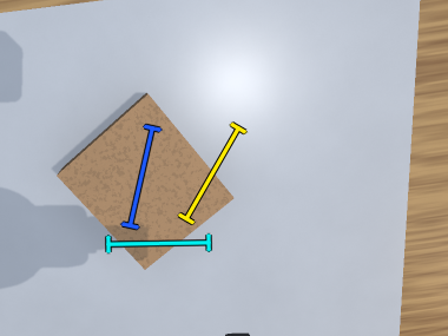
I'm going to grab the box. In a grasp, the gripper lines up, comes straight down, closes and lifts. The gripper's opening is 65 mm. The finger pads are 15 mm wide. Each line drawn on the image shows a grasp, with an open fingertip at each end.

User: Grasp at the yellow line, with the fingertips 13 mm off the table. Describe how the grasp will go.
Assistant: A finger hits the box on the way in.
